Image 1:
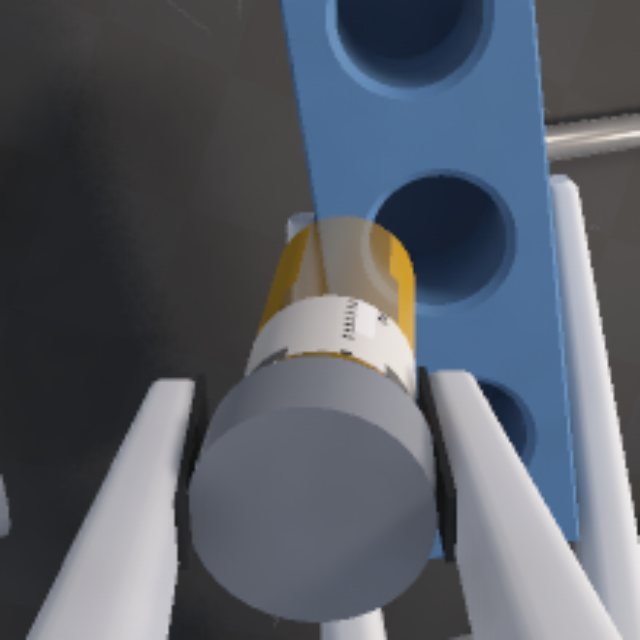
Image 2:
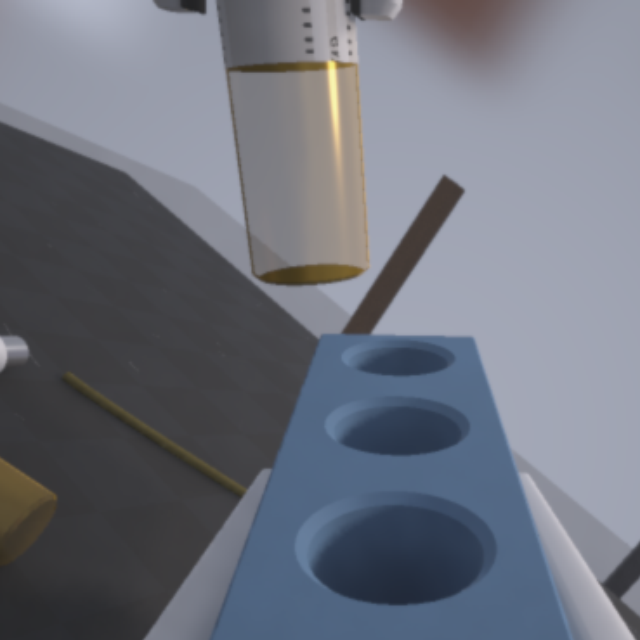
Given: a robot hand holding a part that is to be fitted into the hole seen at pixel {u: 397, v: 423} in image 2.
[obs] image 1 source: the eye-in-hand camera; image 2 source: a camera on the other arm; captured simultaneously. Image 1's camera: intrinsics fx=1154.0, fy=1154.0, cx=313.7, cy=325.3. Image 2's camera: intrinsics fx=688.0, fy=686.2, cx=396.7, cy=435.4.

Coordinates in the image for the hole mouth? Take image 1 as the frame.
[438, 244]

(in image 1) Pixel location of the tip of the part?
[345, 279]

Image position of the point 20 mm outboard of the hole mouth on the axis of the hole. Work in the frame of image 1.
[448, 281]

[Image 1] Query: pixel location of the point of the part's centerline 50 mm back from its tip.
[325, 419]

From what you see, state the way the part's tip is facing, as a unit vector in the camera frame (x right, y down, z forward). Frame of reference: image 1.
[0.08, -0.39, 0.92]

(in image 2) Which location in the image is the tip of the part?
[311, 274]

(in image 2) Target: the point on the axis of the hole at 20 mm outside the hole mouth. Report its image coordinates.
[399, 329]

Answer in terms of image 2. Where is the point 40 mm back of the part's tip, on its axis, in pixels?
[289, 42]

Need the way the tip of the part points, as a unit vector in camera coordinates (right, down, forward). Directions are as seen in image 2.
[0.04, 0.91, 0.42]

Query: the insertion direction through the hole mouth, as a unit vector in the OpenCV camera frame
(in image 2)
[-0.02, 0.91, 0.42]

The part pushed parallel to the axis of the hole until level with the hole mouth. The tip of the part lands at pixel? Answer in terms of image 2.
[316, 409]

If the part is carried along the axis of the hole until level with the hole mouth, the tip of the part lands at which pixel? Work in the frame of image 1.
[343, 225]

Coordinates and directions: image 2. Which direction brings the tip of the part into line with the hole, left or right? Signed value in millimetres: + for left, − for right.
-17.0

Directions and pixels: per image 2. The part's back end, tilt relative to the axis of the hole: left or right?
Left

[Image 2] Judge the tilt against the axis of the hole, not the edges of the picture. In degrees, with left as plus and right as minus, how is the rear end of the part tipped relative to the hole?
+3°

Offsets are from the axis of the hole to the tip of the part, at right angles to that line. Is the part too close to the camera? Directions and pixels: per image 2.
No.

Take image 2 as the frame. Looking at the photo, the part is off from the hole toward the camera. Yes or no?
No

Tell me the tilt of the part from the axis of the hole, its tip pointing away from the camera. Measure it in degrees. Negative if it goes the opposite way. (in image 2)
-1
